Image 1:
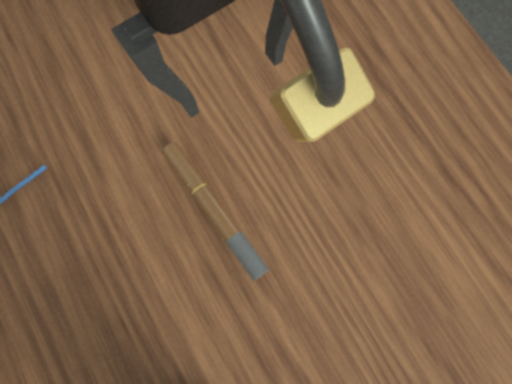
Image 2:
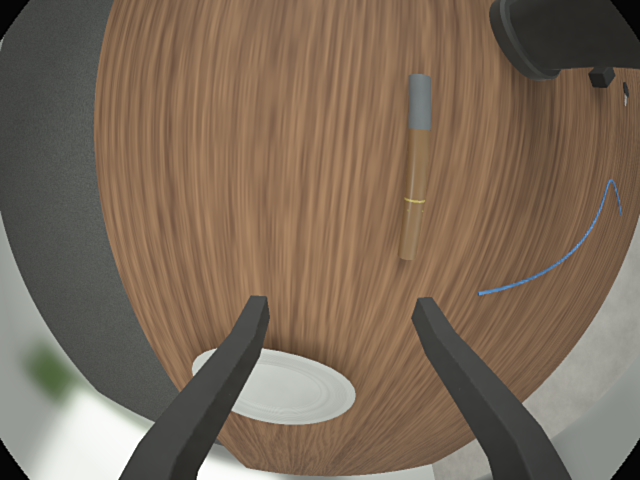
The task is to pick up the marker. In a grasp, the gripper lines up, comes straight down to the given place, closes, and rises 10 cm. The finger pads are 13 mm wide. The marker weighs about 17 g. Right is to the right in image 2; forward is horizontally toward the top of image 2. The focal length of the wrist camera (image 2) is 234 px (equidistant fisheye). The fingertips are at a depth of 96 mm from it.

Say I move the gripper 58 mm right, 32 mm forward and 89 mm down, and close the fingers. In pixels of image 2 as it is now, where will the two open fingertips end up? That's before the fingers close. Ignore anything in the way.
[371, 188] and [448, 195]

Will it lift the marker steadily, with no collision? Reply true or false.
true
